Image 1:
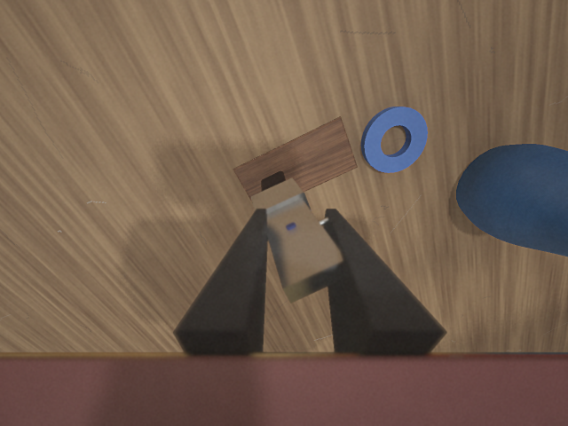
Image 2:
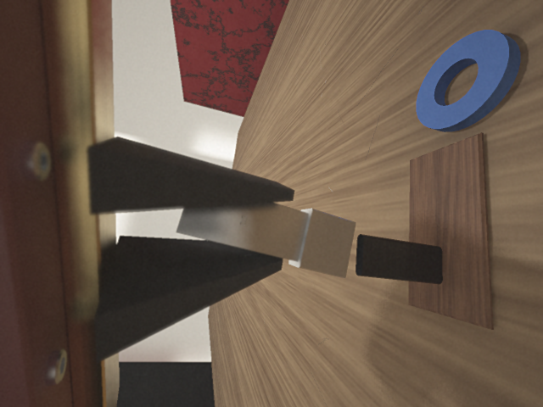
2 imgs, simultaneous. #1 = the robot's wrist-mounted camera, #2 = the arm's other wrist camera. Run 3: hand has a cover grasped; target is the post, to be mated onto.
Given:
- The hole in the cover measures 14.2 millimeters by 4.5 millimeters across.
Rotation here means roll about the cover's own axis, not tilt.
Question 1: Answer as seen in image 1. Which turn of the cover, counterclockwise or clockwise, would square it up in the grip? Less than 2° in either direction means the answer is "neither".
clockwise

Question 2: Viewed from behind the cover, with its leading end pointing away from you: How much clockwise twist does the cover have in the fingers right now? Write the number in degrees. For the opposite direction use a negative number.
-22

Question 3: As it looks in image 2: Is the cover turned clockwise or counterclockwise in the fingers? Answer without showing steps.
counterclockwise
